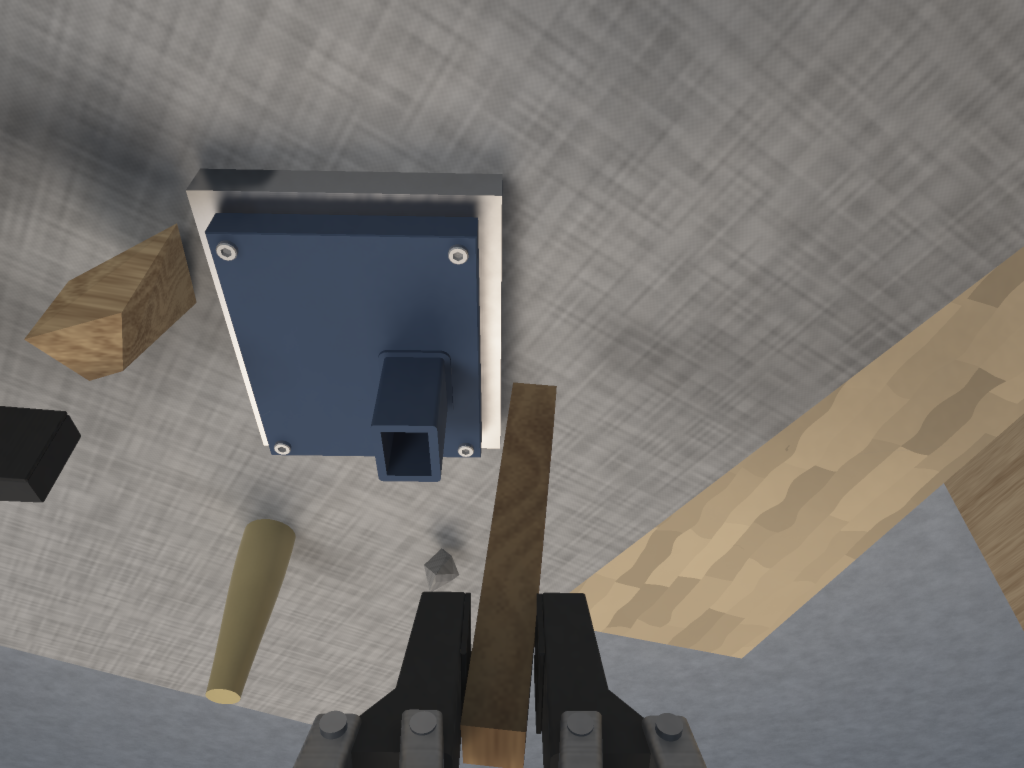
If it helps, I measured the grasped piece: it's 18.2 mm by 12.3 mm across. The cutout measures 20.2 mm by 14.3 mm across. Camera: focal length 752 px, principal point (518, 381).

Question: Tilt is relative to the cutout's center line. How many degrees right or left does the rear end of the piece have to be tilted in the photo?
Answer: 6° right.

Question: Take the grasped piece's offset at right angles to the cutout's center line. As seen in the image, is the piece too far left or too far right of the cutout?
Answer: Too far right

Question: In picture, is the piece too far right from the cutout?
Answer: Yes

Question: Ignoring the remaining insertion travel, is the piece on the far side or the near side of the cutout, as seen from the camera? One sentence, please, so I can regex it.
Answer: It is on the near side.
